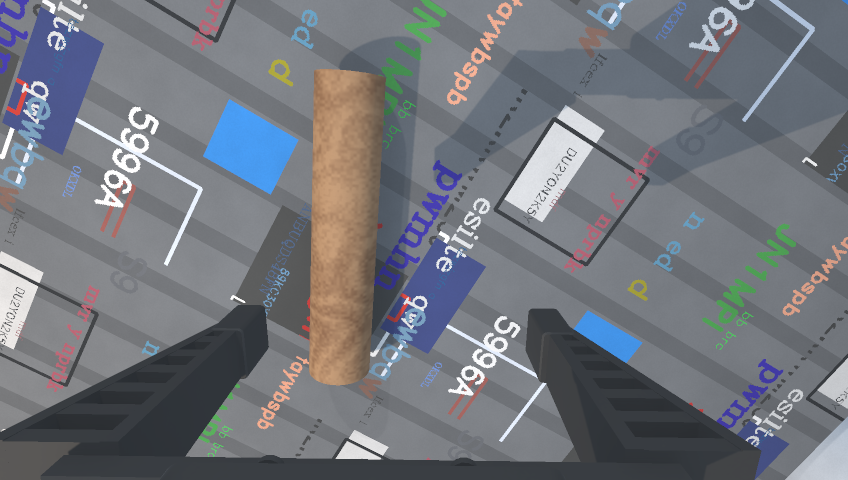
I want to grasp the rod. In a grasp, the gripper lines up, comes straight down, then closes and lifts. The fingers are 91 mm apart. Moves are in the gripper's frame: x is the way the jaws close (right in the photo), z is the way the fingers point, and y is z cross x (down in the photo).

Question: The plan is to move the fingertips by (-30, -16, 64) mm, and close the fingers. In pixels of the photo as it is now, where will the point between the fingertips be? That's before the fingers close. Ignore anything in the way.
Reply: (345, 238)

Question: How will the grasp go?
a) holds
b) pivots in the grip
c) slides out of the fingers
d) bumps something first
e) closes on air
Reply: c

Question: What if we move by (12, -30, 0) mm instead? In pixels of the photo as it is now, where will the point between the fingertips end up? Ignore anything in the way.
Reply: (431, 246)

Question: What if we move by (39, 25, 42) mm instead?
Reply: (487, 339)
